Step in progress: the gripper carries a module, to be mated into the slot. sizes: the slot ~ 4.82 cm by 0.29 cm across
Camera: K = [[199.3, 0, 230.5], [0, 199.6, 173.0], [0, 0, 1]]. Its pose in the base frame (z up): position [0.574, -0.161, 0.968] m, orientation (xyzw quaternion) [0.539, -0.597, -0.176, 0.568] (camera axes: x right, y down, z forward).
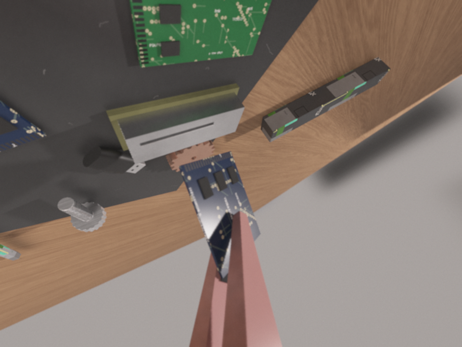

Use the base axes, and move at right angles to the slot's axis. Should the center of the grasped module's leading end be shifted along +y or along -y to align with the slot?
+y

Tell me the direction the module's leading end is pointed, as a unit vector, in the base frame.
[0.39, -0.02, -0.92]

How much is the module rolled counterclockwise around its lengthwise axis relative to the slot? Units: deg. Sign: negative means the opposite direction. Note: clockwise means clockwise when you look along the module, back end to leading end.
-31

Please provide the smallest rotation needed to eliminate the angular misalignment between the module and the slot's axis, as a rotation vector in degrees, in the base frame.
[1, 23, 0]

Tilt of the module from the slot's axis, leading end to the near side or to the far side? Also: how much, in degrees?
near side, 21°

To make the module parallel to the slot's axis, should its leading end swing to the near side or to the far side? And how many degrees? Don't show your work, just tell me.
far side, 21°

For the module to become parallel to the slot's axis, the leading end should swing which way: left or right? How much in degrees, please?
left, 9°

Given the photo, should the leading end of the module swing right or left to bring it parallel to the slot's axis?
left

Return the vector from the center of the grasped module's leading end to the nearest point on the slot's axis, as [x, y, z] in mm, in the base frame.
[-2.8, 7.7, 0.0]

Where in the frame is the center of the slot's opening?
(180, 133)

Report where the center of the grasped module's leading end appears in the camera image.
(208, 157)

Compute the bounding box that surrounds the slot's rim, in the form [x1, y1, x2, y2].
[139, 122, 214, 146]

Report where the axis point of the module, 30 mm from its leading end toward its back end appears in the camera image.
(226, 204)

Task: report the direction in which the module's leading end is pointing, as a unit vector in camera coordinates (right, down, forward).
[-0.34, -0.94, -0.06]

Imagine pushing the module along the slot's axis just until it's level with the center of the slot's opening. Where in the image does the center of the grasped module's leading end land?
(191, 127)

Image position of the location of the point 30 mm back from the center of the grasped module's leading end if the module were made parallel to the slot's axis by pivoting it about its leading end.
(233, 201)

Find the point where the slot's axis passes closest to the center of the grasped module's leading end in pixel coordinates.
(196, 164)
